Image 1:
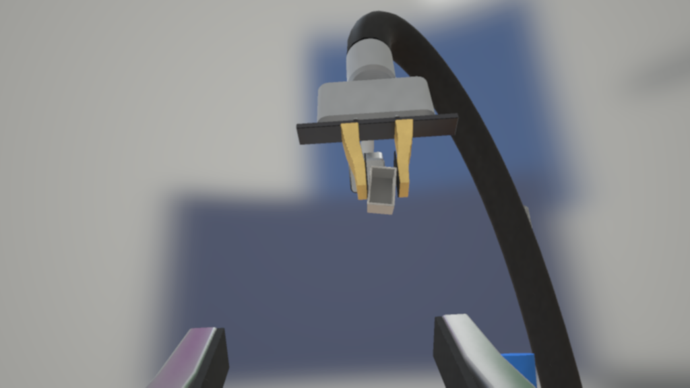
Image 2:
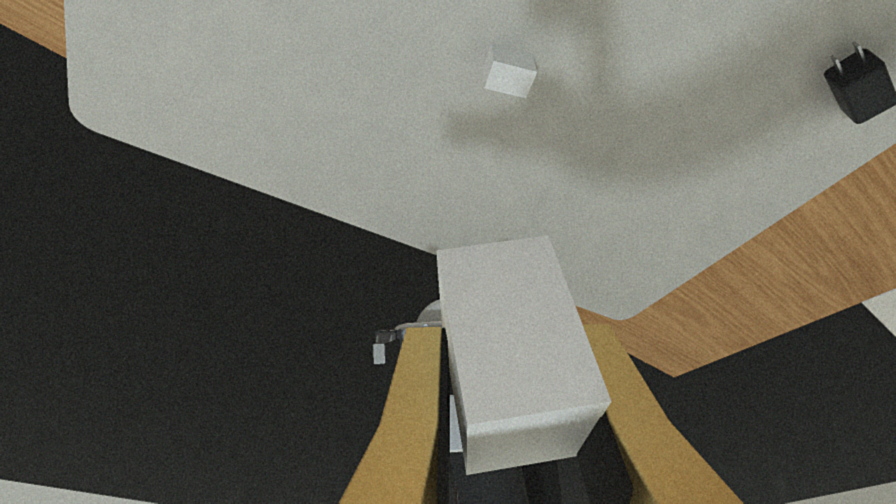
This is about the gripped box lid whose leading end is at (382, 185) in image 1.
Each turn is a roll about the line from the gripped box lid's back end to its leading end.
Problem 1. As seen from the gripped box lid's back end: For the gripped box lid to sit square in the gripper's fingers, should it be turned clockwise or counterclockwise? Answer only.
Clockwise
